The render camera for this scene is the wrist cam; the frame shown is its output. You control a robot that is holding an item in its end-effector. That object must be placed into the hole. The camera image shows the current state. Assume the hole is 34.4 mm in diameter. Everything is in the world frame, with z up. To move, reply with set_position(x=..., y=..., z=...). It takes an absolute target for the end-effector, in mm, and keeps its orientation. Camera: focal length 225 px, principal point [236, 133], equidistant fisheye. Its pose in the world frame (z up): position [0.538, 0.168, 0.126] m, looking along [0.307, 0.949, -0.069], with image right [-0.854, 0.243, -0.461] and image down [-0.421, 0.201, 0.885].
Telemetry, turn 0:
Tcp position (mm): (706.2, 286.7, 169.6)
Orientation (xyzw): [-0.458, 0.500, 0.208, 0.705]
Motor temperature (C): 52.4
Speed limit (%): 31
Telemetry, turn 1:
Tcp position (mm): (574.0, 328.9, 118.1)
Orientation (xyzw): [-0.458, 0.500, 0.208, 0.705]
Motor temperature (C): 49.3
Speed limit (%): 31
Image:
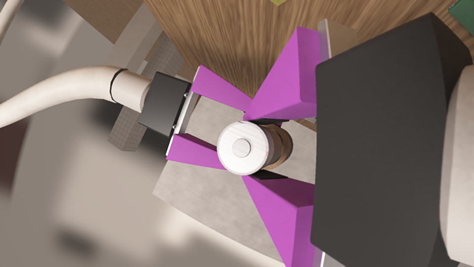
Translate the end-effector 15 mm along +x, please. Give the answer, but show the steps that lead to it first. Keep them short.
Now at (574.0, 328.9, 118.1)
Move by (15.0, 0.0, 0.0)
x: 574.0 + 15.0 = 589.0
y: 328.9 + 0.0 = 328.9
z: 118.1 + 0.0 = 118.1
Final answer: set_position(x=589.0, y=328.9, z=118.1)
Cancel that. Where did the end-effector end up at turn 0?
(706.2, 286.7, 169.6)
